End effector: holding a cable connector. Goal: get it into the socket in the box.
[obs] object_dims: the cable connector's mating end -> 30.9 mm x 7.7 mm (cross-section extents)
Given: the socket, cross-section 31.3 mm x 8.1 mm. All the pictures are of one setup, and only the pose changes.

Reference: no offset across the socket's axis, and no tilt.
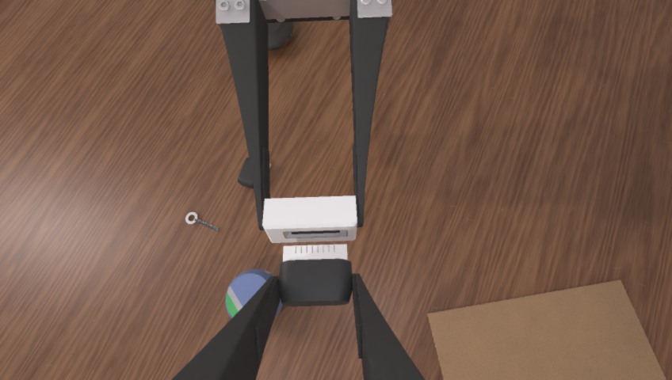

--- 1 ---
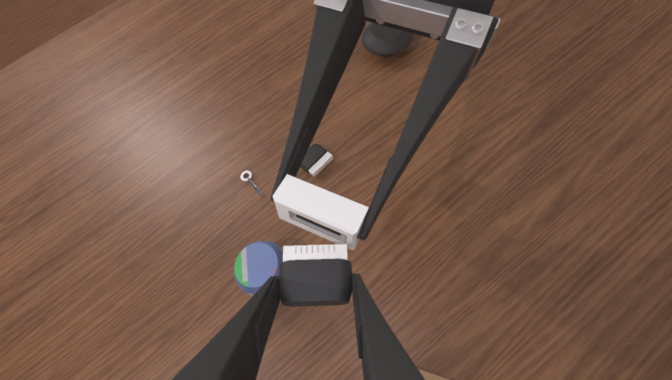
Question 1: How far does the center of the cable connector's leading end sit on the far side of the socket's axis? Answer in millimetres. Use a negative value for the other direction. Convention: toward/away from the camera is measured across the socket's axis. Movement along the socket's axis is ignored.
1.9
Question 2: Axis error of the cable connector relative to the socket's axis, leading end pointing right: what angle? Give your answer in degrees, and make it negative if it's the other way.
-27
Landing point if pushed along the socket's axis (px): [324, 231]

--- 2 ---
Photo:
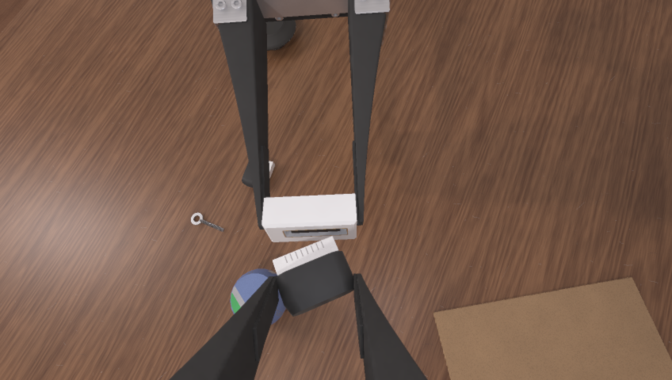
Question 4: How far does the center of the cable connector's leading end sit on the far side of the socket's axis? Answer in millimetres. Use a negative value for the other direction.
0.5
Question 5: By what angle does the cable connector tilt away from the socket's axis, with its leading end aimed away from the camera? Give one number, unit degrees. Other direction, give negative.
-2
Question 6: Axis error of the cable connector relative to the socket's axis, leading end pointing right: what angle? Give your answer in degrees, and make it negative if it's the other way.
-22
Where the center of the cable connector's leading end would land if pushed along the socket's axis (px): [303, 233]

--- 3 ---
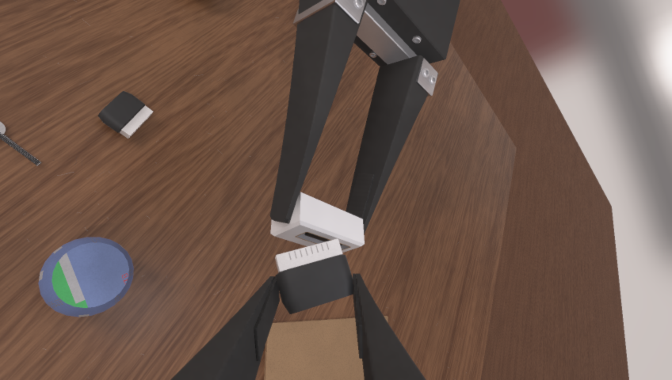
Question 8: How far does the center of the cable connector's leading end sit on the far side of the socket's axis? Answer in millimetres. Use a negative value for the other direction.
-9.1
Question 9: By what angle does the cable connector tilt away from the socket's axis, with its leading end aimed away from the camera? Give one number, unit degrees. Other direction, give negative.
-12
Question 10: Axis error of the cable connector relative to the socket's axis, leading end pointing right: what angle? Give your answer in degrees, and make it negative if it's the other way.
-16
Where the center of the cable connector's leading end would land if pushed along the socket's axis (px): [306, 235]

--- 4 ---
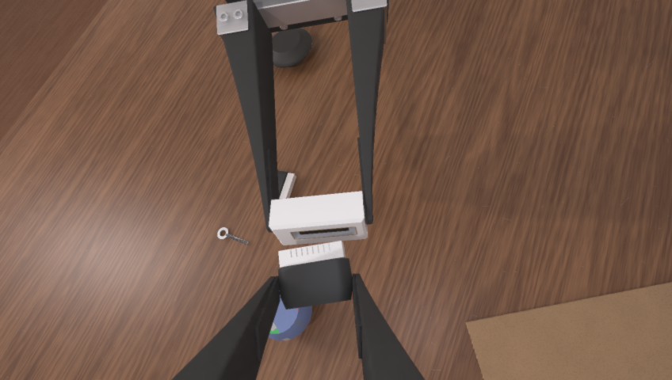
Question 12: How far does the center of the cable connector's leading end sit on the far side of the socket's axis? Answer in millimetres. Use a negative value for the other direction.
1.4
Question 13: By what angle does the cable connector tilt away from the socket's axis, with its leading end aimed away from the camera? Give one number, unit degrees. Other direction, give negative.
-15
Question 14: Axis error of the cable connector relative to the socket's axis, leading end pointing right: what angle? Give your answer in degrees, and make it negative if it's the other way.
-8
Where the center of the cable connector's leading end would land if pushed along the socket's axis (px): [311, 234]

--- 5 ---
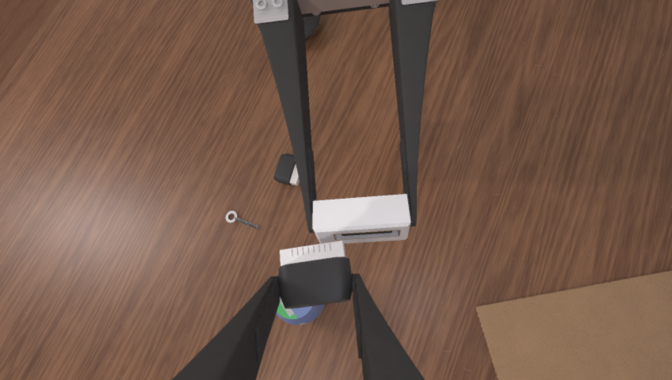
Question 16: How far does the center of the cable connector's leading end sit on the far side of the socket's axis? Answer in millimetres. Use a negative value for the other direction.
2.0
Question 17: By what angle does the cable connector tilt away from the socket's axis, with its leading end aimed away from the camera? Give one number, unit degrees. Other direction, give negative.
-3
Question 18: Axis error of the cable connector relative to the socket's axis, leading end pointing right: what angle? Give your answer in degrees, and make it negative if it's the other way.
-5
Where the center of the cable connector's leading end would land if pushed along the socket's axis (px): [312, 238]

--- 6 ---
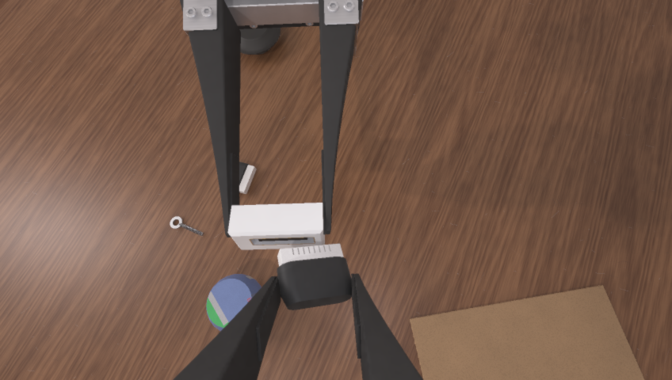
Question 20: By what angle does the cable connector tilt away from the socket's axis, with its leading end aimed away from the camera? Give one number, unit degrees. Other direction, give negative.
6
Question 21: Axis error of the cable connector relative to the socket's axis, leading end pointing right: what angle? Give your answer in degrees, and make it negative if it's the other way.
-12
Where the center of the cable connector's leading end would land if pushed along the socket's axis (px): [309, 241]

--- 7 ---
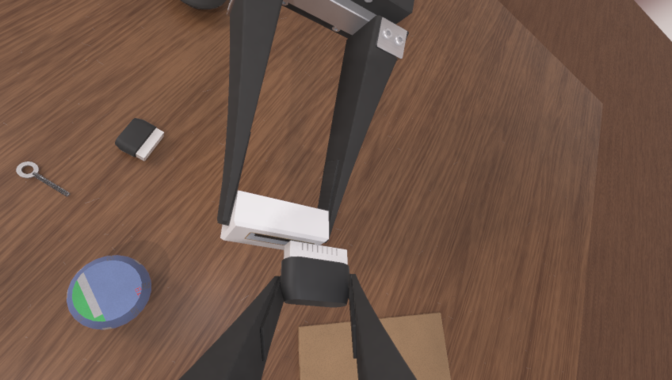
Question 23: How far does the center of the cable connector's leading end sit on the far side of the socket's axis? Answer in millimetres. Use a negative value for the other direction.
7.7
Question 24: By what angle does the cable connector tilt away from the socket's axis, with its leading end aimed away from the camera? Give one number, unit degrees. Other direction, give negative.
0
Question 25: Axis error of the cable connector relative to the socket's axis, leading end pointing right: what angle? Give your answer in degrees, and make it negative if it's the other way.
0
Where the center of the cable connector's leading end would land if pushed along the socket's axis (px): [316, 247]
